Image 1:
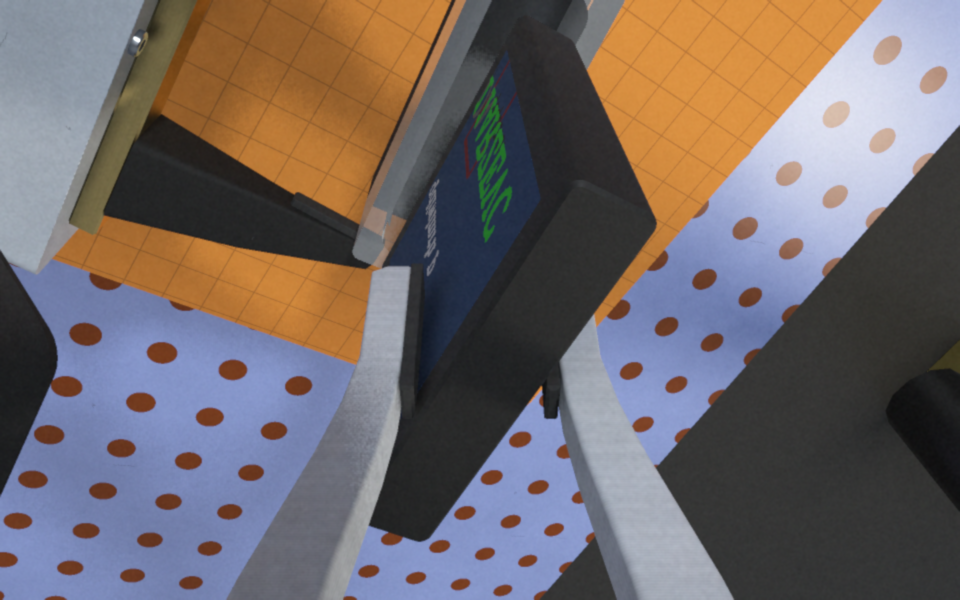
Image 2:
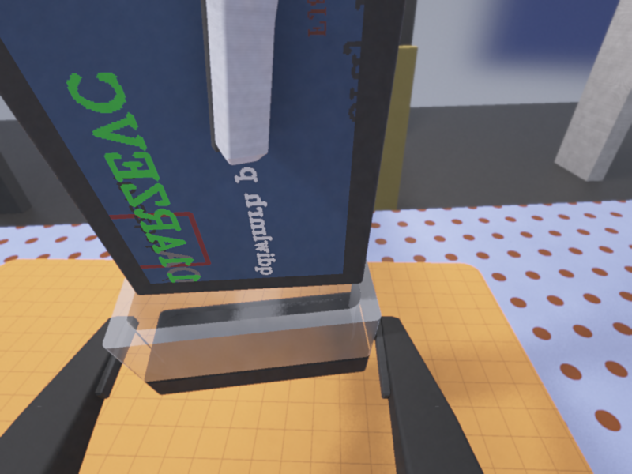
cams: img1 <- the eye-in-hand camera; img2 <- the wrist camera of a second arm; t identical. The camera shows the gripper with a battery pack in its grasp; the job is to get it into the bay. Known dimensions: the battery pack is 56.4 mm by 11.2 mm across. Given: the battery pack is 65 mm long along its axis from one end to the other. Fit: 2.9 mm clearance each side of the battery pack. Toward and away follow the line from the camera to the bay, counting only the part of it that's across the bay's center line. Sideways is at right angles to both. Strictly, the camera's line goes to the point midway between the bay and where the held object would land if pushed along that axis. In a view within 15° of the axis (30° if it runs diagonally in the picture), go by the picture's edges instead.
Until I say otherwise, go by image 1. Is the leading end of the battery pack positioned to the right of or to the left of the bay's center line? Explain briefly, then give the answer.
Leading end at [471, 164], bay at [477, 135]
Gap along the axis ≈ 8.3 mm
Pushed straight in, it lands at [471, 147]
Its miss has a component of 5.6 px left
Scale that way ≈ 5.2 px/mm
Offset = 5.6 / 5.2 = 1.1 mm
=> left

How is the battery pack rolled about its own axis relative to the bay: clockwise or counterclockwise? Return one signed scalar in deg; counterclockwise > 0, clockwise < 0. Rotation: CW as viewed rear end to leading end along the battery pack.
-3

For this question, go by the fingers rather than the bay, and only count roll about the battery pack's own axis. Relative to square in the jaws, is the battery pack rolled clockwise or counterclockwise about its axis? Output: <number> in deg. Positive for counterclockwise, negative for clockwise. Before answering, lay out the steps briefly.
Across its leading end, its midline runs from [446, 152] to [495, 175]
Square in the fingers, that would run from [443, 164] to [498, 163]
So it's rolled about 29° clockwise
=> -29

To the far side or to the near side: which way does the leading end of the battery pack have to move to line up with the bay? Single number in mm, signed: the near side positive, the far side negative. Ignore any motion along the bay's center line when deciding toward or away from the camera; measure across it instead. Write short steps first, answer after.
Image 1: leading end at [471, 164], bay at [477, 135]
Image 2: leading end at [252, 272], bay at [247, 291]
Let g be the gap along the axis, d the offset away from image 1's camera, and s the offset to the right in image 1
s ≈ -1.1 mm
In image 1 it looks 5.2 mm out along the axis: 0.35 g + 0.94 d + 0.01 s = 5.2
In image 2 it looks 4.1 mm out along the axis: 0.56 g + 0.13 d + 0.82 s = 4.1
Solving: g = 8.4 mm, d = 2.4 mm
=> 2.4

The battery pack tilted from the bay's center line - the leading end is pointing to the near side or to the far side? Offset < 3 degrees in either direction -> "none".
none
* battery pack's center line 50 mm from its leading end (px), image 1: [483, 317]
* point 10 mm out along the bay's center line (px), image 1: [477, 155]
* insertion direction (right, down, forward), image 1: [0.00, -0.53, 0.85]
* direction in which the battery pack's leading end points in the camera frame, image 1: [-0.04, -0.55, 0.84]
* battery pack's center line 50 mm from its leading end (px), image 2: [205, 68]
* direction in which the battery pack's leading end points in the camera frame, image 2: [0.00, 0.71, 0.71]
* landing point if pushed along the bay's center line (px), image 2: [257, 290]

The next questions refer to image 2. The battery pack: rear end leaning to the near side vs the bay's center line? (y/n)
no

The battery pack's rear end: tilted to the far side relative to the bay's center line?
yes
